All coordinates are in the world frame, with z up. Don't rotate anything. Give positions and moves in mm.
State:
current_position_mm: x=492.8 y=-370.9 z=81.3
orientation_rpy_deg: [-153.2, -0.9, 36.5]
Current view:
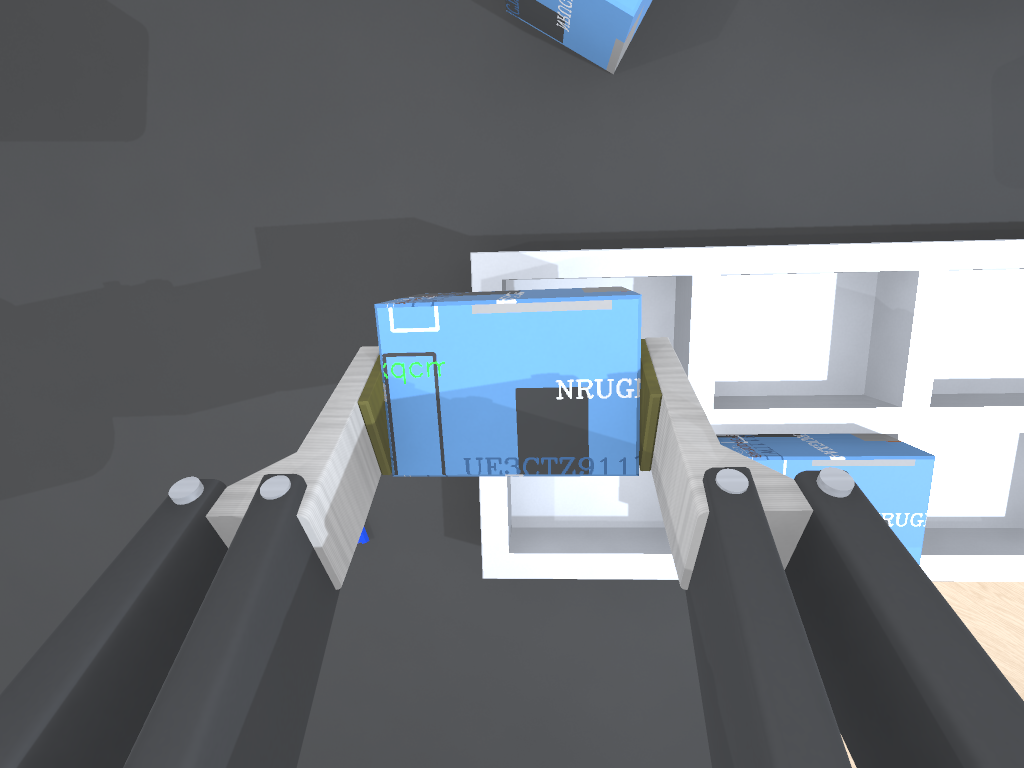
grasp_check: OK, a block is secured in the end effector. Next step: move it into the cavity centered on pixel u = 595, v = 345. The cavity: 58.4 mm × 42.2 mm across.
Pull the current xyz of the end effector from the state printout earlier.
x=492.8 y=-370.9 z=81.3
